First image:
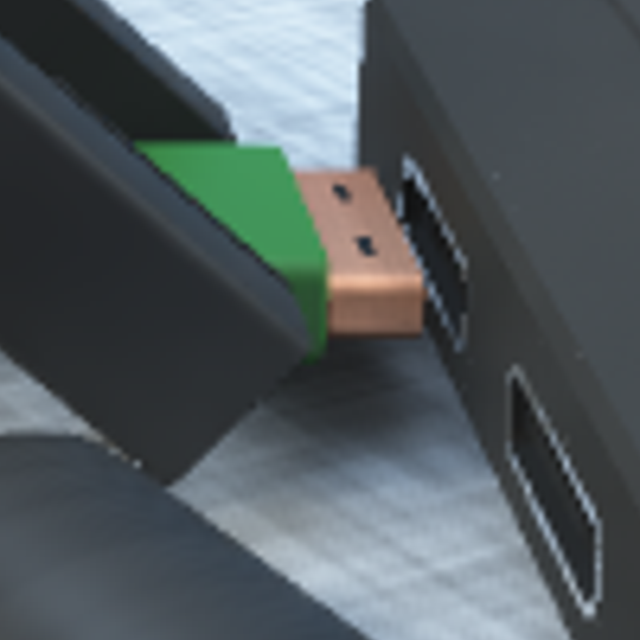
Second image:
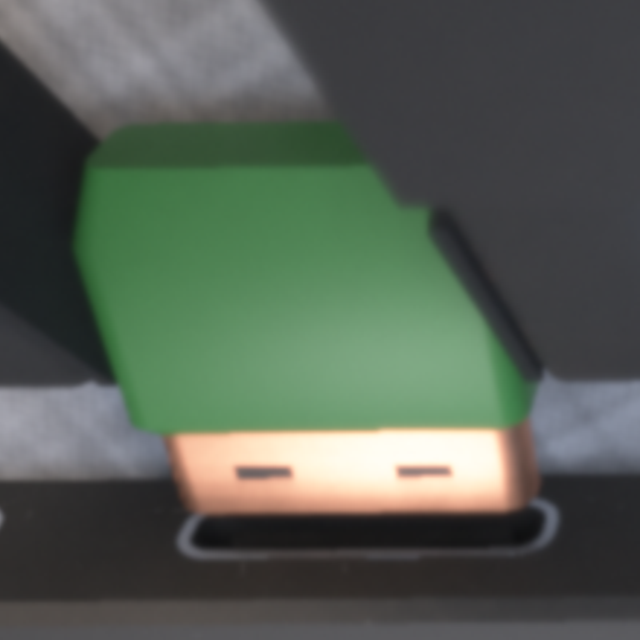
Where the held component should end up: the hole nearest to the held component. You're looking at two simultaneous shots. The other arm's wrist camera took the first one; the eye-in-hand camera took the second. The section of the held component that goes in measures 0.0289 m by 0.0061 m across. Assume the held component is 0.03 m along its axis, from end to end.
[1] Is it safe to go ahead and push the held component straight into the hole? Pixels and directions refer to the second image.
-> Yes. It's lined up and straight, so guide it straight in.
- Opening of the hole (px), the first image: (433, 250)
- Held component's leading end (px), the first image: (396, 250)
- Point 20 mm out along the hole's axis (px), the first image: (213, 252)
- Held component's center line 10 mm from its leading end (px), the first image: (286, 249)
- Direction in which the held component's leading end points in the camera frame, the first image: [0.99, 0.01, 0.11]
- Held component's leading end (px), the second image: (363, 492)
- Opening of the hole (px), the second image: (369, 527)
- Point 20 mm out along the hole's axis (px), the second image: (318, 310)
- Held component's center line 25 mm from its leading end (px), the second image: (295, 208)
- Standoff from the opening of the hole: 3.4 mm
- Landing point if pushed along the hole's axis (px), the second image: (371, 527)
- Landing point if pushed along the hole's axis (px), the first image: (433, 250)
